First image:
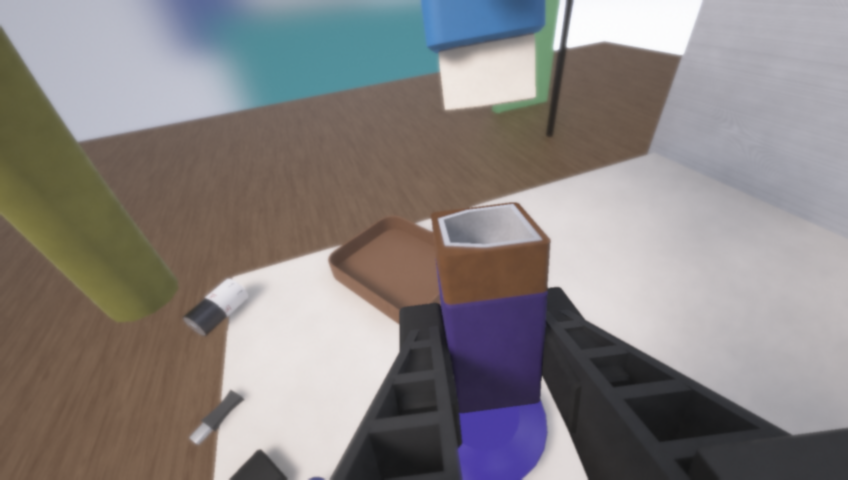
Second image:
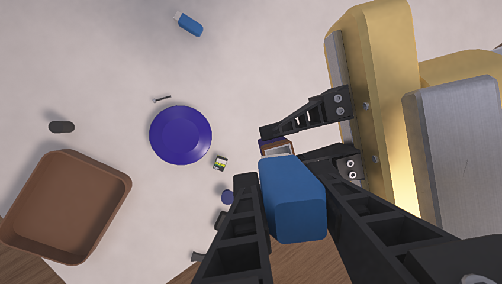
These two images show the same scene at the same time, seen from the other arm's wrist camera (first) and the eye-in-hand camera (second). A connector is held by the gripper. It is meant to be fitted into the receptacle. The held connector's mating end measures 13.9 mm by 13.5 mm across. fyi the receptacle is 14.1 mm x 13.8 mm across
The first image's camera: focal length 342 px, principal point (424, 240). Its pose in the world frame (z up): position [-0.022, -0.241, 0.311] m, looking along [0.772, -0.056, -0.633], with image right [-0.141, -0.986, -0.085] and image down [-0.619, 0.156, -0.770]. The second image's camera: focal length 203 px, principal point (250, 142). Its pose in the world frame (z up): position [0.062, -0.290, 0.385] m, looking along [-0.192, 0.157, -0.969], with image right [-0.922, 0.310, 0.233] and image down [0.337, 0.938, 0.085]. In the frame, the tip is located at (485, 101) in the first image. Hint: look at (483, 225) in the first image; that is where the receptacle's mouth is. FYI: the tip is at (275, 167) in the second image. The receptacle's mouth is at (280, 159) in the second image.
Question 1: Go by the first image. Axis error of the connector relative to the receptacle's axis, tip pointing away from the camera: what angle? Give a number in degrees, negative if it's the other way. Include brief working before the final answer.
If it were straight, the connector would be seen about 84° from end-on
It's seen about 84° from end-on
Its rear end leans 84 - 84 = 0°
Answer: 0
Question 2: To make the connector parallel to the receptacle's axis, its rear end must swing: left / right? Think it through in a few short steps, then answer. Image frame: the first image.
Tip at (485, 101)
10 mm back along its center line: (481, 33)
If it were straight, that would be at (483, 33)
The difference has a component of 2.9 px left
At about 6.55 px/mm, that's 2.9 / 6.55 = 0.4 mm
Its rear end leans asin(0.4 / 10) = 2° that way, so its tip points right
Answer: right
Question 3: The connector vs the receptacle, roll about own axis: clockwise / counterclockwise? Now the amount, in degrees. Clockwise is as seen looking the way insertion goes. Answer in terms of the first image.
clockwise, 8°
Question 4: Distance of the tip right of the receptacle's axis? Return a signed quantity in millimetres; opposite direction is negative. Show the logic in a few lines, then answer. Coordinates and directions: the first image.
Tip at (485, 101), receptacle at (483, 225)
Gap along the axis ≈ 20.5 mm
Pushed straight in, it lands at (488, 212)
Its miss has a component of 5.6 px right
Scale that way ≈ 5.36 px/mm
Offset = 5.6 / 5.36 = 1.0 mm
Answer: +1.0
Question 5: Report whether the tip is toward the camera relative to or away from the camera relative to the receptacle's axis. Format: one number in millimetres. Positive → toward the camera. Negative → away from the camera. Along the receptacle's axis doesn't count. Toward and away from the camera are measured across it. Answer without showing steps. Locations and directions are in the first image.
-5.8
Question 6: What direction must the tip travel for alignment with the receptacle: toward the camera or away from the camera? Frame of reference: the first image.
toward
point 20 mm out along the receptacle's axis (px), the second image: (287, 168)
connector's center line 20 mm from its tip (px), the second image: (283, 183)
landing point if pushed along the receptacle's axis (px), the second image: (270, 157)
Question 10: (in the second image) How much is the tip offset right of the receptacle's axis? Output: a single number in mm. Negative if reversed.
-5.8
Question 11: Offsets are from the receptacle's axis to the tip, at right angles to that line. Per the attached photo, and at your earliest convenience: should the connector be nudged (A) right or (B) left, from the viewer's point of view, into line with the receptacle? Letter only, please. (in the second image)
A
